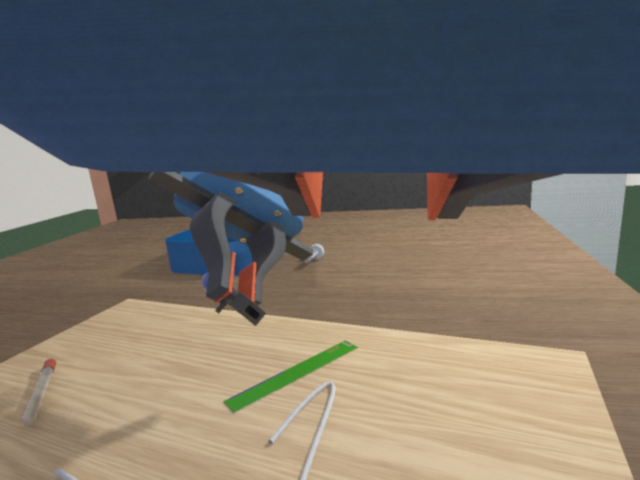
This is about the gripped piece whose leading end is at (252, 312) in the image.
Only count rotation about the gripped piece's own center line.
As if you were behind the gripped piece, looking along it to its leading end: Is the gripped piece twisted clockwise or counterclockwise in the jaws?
counterclockwise

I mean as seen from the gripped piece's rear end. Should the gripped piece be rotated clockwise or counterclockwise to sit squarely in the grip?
clockwise
